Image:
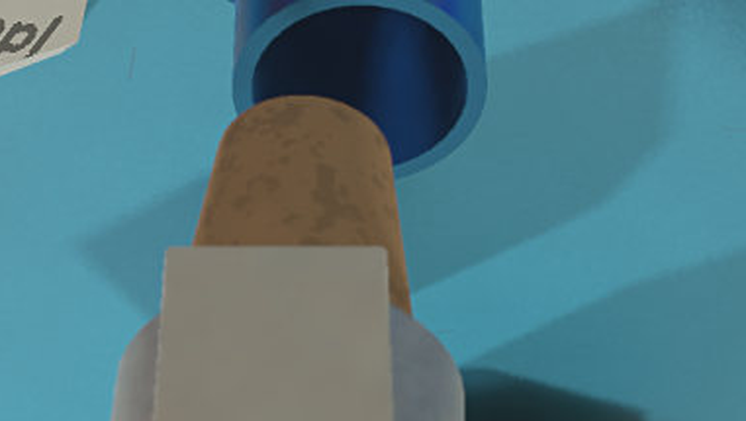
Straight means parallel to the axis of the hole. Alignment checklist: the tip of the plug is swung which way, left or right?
right
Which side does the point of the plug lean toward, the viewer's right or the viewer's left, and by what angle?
The viewer's right, 2°
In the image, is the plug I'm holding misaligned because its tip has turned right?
Yes
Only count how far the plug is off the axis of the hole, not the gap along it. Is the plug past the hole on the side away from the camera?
No
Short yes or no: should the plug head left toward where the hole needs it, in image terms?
No
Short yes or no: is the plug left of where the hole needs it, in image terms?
Yes
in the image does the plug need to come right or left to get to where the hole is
right
